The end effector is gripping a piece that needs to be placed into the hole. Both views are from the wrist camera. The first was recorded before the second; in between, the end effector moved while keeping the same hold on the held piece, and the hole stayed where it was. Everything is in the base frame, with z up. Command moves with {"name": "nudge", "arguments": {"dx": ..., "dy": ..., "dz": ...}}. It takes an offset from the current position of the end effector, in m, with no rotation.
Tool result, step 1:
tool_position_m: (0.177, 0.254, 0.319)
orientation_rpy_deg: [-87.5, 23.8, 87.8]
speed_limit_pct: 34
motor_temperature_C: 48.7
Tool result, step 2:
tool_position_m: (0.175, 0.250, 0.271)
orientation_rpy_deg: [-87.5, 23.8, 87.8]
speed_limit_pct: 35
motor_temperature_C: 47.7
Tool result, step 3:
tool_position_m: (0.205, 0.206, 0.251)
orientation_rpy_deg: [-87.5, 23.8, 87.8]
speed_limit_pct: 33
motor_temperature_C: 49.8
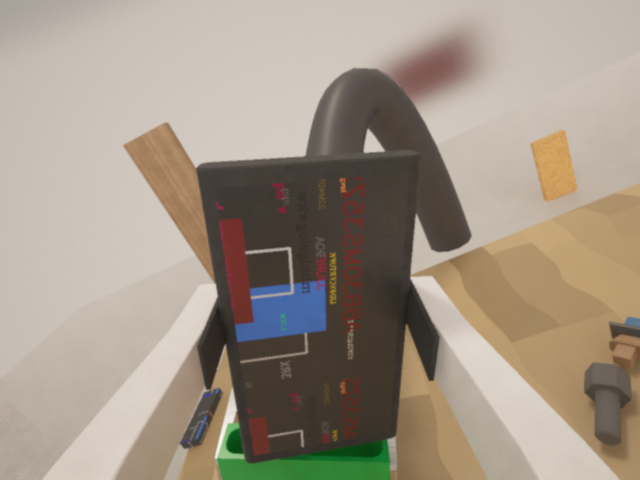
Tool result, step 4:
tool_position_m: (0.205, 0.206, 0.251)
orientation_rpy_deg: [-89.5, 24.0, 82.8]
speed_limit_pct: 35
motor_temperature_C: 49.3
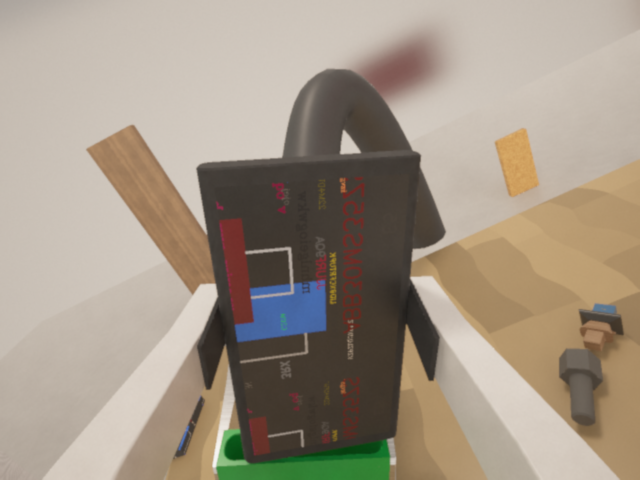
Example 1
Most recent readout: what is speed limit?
35%

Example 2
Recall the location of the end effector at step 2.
(0.175, 0.250, 0.271)
